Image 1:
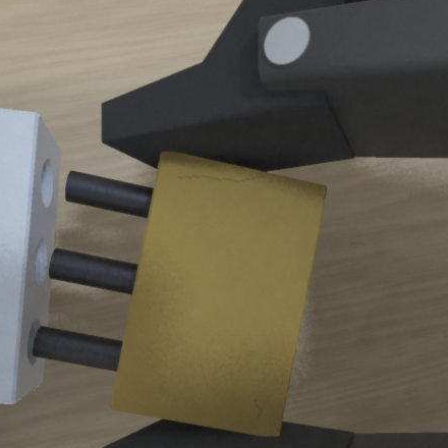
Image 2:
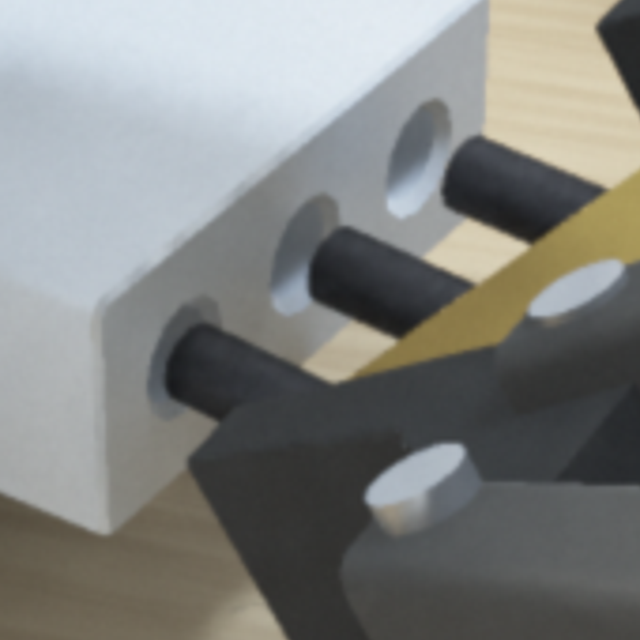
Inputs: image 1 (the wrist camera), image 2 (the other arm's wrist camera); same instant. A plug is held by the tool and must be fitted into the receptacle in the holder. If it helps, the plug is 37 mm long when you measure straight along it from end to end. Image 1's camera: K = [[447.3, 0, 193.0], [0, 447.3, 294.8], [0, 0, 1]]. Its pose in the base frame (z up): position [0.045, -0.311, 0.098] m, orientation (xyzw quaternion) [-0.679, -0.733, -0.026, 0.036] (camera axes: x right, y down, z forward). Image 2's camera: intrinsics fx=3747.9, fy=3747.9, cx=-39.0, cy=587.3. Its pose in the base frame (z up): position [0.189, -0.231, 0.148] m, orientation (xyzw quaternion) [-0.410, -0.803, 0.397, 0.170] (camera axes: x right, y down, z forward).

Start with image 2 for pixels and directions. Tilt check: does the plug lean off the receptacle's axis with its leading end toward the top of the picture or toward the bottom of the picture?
up

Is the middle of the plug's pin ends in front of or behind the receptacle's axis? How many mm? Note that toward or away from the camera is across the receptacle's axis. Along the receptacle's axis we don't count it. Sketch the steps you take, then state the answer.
Image 2: leading end at (333, 264), receptacle at (305, 254)
Image 1: leading end at (53, 263), receptacle at (41, 262)
Let g be the gap along the axis, d the offset away from image 2's camera, and s the offset downward in image 2
s ≈ 0.0 mm
In image 2 it looks 1.7 mm out along the axis: 0.89 g + 0.45 d = 1.7
In image 1 it looks 0.0 mm across the axis (down is positive): -0.74 d + 0.68 s = 0.0
Solving: g = 1.9 mm, d = 0.0 mm
Final answer: 0.0 mm

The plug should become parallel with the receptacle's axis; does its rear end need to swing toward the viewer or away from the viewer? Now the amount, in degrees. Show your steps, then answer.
Leading end at (333, 264)
10 mm back along its center line: (474, 329)
If it were straight, that would be at (486, 320)
The difference has a component of 7.2 px toward the viewer
At about 7.47 px/mm, that's 7.2 / 7.47 = 1.0 mm
Its rear end leans asin(1.0 / 10) = 6° that way, so its leading end points away from the viewer
Final answer: away, 6 deg
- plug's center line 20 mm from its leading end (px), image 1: (183, 289)
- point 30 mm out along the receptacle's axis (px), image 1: (236, 278)
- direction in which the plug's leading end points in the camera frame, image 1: [-0.98, -0.19, -0.08]
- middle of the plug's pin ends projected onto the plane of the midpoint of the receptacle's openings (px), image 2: (305, 254)
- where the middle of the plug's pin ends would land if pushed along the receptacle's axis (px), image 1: (41, 262)
